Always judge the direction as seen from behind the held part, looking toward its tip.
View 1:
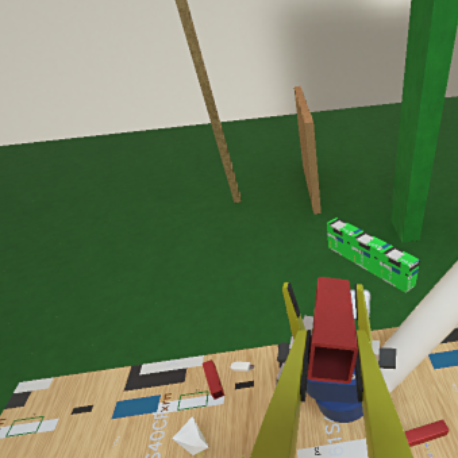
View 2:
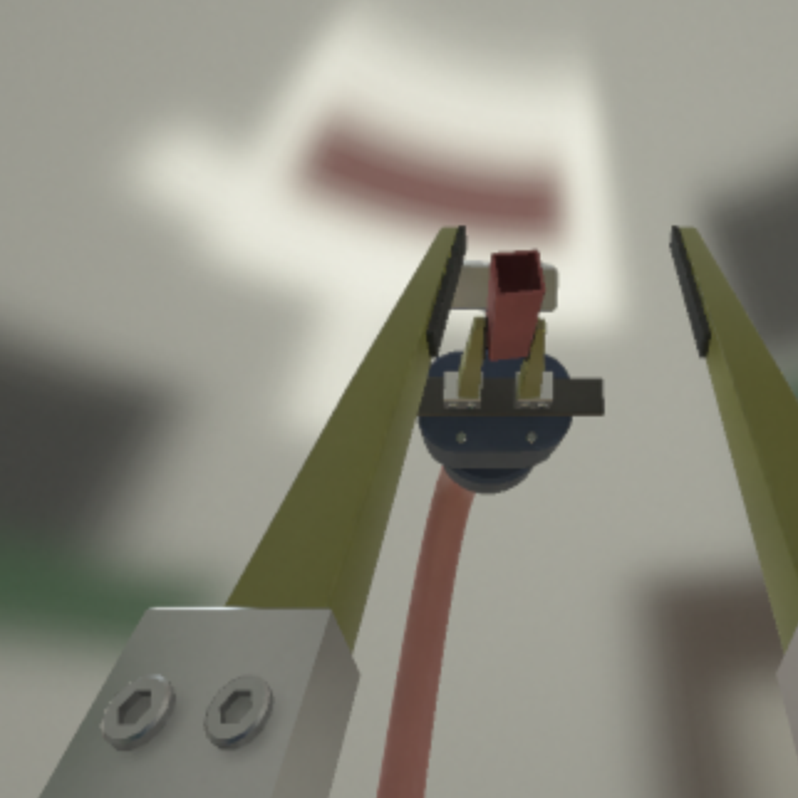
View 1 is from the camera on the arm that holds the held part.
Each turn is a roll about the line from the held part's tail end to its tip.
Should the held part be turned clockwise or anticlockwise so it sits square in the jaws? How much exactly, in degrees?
8° anticlockwise
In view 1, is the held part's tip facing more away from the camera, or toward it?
Away
